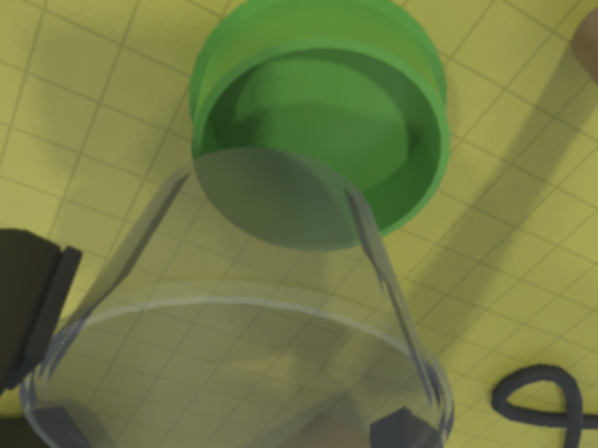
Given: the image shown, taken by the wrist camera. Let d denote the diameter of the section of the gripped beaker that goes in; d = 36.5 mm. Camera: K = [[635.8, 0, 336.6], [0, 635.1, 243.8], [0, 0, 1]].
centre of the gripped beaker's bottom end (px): [263, 236]
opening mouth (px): [322, 159]
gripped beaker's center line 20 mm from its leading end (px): [252, 338]
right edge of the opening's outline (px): [439, 159]
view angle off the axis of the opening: 36°
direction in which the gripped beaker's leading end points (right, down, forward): [0.00, -0.73, 0.69]
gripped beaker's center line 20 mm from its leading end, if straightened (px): [259, 334]
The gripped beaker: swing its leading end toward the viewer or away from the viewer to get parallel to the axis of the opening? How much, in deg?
away, 3°
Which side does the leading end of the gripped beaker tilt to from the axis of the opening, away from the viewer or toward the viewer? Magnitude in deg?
toward, 3°
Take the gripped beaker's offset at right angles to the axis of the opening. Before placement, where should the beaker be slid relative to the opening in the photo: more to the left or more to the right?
It should be slid more to the right.
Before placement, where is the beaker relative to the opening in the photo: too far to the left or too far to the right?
It's too far to the left.
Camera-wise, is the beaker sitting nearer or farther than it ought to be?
farther
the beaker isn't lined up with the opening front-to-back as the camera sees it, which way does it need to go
forward, toward the camera
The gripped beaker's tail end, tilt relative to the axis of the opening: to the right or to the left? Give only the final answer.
left
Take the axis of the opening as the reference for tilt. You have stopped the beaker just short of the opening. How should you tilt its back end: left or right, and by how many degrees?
Right, 3°
